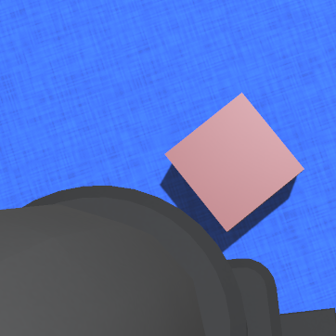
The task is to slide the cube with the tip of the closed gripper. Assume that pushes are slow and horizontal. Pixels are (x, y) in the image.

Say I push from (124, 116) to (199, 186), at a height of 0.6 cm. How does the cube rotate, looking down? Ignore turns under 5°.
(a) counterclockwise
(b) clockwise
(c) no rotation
a
